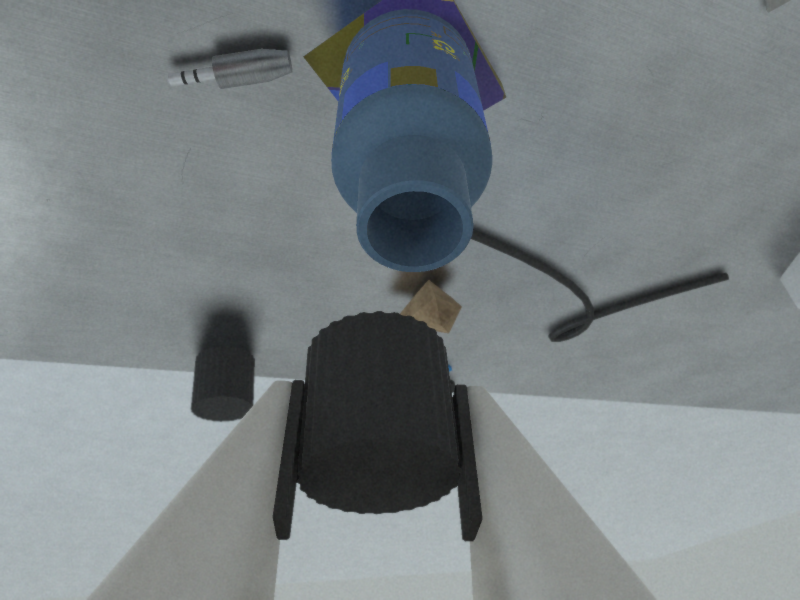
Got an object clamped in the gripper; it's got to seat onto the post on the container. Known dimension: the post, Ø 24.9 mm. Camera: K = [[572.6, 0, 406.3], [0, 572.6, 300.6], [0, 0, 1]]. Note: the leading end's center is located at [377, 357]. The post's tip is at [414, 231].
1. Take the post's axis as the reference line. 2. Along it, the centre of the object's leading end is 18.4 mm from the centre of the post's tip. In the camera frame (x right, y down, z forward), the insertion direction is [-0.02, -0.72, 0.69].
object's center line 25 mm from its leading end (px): [379, 465]
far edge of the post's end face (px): [414, 272]
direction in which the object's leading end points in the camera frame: [-0.05, -0.73, 0.69]
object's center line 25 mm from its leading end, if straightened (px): [375, 465]
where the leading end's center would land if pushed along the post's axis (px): [378, 296]
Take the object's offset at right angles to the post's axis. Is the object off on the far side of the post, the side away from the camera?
Yes
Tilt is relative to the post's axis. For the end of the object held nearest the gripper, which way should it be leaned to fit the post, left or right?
left
